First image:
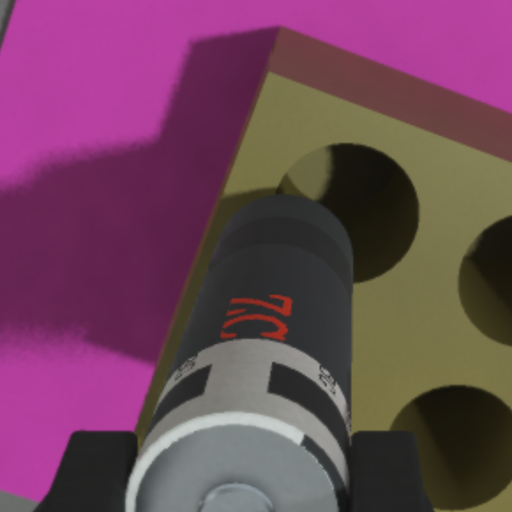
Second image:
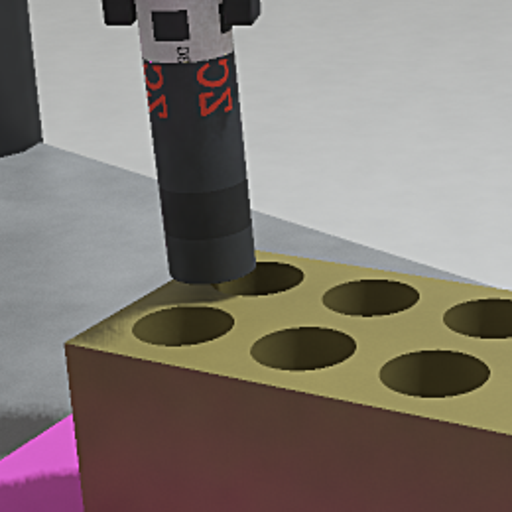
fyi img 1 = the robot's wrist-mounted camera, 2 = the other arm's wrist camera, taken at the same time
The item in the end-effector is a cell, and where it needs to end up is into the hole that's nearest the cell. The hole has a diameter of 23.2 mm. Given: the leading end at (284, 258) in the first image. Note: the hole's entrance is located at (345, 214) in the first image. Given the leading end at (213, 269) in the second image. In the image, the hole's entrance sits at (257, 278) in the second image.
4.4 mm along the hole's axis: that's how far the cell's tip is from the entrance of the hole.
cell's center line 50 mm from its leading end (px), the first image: (255, 414)
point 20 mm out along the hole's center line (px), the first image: (349, 257)
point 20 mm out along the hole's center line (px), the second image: (252, 201)
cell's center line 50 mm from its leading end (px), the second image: (189, 66)
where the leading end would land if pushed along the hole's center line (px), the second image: (214, 286)
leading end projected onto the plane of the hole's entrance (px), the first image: (285, 249)
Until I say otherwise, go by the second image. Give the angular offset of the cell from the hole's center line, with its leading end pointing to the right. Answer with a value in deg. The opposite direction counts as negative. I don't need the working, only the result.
2
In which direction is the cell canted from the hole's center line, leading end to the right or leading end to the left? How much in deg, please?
right, 2°
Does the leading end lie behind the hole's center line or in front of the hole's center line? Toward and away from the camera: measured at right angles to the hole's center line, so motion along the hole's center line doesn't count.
in front
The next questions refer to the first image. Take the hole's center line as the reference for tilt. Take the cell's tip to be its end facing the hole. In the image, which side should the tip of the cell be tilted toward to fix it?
Left
